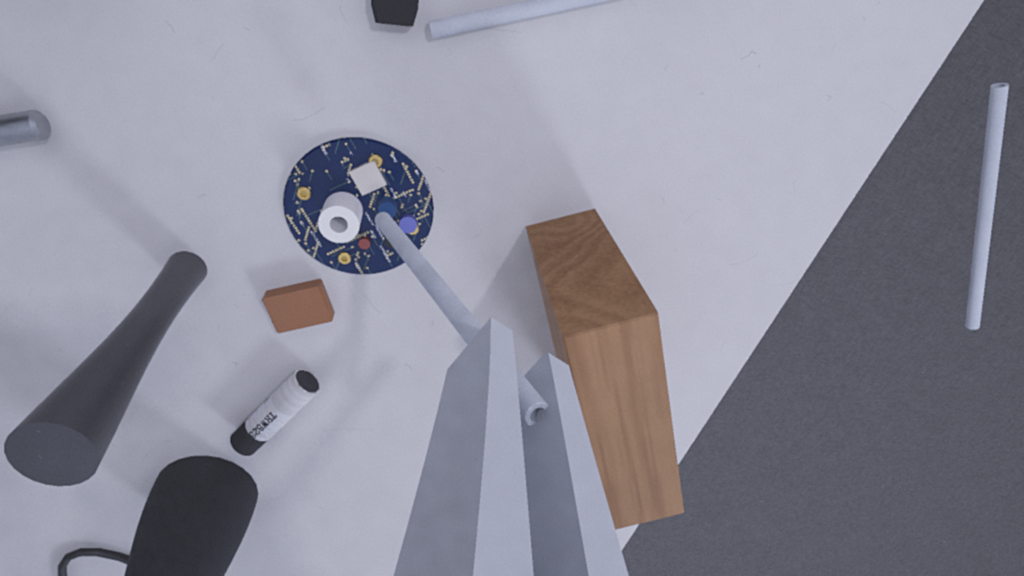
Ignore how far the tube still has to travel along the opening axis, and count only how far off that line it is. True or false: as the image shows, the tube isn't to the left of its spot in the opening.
True

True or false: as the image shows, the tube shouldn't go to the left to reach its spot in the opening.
False

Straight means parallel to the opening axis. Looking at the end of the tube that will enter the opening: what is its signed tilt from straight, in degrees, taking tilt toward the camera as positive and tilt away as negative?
-8°

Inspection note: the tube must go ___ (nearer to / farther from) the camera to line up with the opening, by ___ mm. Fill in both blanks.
Farther from, 10.1 mm

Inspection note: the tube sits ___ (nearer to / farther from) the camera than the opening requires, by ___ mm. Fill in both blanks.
Nearer to, 10.1 mm

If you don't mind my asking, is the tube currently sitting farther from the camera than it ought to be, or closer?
closer

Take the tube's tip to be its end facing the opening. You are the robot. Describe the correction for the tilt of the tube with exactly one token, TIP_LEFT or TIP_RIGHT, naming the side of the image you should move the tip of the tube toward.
TIP_RIGHT

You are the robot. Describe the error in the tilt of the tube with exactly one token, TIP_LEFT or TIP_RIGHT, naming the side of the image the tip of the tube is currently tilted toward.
TIP_LEFT

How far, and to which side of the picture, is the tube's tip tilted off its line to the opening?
17° to the left
